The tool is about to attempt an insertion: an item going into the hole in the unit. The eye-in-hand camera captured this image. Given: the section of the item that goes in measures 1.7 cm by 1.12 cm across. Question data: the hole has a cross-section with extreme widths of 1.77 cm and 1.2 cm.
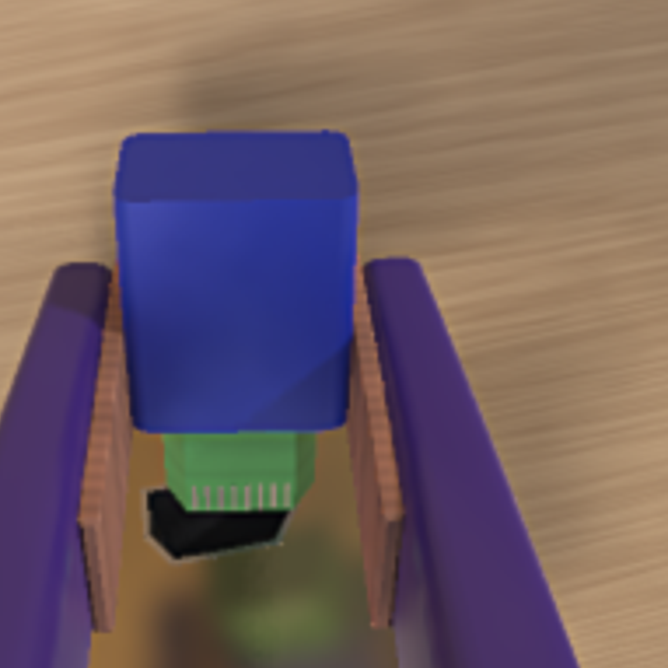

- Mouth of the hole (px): (219, 513)
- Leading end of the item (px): (240, 478)
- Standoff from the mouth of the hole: 8.7 mm
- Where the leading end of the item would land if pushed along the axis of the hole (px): (253, 525)
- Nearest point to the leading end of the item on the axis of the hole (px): (205, 466)
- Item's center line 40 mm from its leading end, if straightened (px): (164, 192)

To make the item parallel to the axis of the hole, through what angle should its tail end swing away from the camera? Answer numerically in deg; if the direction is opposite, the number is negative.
-3

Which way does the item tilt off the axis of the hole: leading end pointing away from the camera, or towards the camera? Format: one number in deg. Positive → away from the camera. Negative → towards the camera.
-3

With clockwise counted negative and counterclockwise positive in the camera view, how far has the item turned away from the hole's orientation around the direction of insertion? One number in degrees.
-5°

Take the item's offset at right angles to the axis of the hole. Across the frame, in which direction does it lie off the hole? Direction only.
right

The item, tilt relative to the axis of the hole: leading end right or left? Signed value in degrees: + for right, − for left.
-10

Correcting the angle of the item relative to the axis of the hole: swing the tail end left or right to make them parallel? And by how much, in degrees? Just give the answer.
Left, 10°

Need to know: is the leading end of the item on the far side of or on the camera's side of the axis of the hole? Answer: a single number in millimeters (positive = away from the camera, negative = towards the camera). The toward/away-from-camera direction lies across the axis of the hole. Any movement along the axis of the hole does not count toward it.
-3.4

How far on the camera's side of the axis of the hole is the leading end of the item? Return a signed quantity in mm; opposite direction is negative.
3.4
